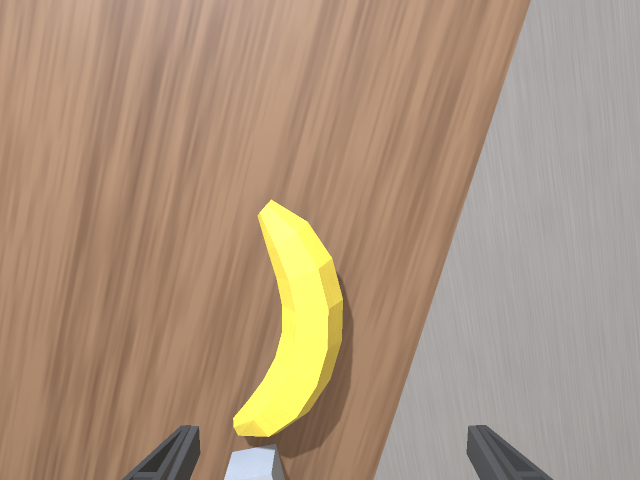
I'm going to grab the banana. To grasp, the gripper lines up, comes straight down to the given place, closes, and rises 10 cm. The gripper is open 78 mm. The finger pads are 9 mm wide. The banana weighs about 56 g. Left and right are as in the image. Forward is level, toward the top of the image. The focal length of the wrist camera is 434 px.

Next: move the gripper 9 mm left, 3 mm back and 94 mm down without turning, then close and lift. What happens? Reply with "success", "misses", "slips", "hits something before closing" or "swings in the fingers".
success

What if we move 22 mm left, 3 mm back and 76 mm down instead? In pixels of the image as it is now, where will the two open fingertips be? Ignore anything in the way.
[198, 344] and [365, 344]
